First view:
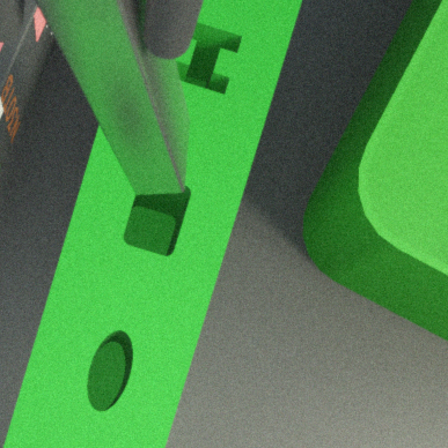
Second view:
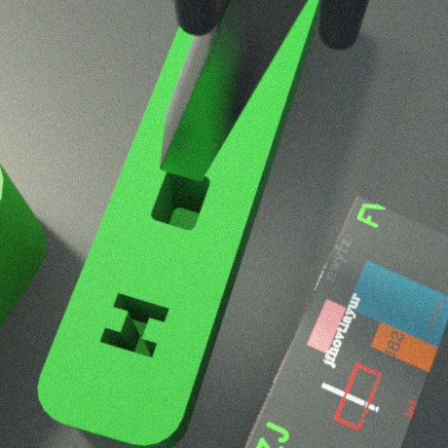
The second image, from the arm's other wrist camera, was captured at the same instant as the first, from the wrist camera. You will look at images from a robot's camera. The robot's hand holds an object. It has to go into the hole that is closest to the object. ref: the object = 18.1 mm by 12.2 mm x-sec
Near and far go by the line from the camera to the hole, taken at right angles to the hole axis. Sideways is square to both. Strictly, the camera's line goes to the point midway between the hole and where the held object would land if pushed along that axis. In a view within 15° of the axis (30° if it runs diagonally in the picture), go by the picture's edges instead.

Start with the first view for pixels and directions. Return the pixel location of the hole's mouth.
(157, 215)
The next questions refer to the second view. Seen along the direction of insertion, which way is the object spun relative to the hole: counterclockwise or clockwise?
It's spun counterclockwise.
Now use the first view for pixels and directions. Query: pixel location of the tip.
(162, 157)
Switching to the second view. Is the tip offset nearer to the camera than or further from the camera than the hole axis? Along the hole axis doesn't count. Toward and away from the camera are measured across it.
Nearer
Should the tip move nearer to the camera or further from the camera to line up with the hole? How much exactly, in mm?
3.7 mm further
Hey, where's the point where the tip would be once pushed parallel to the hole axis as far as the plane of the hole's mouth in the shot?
(190, 207)
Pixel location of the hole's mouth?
(181, 198)
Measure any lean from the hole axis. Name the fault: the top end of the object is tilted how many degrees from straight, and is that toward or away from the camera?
6 degrees toward the camera
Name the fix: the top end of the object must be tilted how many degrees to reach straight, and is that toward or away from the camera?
6 degrees away from the camera
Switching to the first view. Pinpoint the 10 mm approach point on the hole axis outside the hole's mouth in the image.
(161, 203)
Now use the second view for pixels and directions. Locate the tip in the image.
(184, 146)
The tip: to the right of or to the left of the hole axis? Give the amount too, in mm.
2.7 mm right
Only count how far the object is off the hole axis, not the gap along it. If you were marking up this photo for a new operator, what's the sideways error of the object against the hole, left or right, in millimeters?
Right, 2.7 mm
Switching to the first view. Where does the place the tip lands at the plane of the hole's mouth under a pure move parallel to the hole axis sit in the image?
(146, 203)
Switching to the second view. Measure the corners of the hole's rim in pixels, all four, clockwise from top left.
(169, 164), (212, 178), (193, 232), (148, 218)
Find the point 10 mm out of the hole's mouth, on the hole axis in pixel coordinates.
(178, 181)
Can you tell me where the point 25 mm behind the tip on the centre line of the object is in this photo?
(210, 91)
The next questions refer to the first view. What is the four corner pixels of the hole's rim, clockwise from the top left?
(142, 171), (193, 187), (171, 258), (121, 242)
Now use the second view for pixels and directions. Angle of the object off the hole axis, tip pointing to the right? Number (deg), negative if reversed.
-17
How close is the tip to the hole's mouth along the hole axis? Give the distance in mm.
32.5 mm
